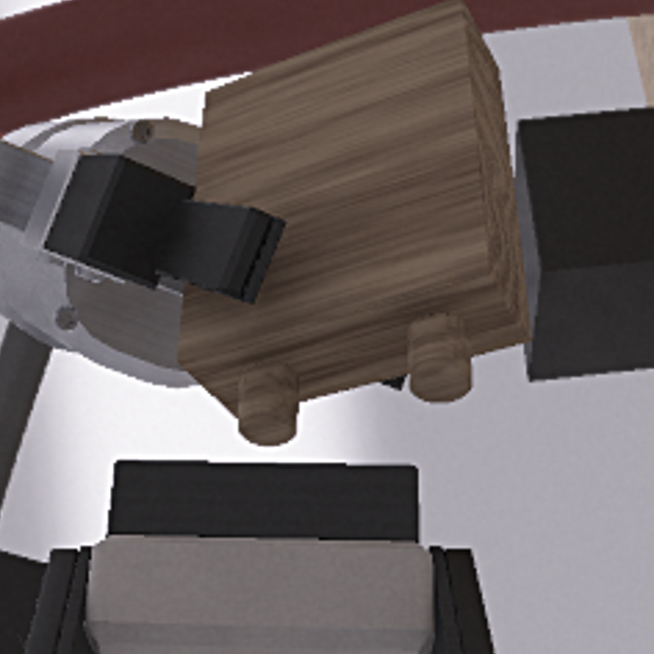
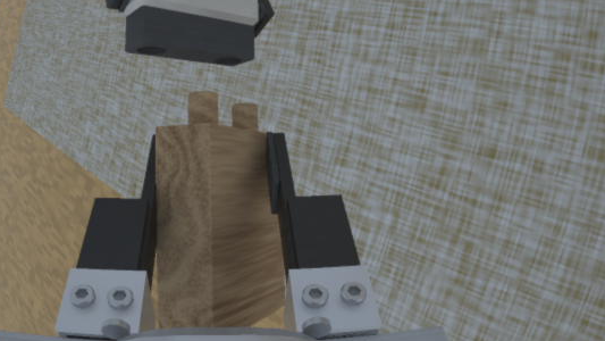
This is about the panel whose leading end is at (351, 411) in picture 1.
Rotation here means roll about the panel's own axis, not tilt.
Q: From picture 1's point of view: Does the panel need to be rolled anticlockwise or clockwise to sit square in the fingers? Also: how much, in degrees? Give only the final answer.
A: 29 degrees anticlockwise
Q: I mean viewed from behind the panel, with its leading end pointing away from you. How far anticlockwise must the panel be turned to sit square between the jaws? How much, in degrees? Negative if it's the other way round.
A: -29
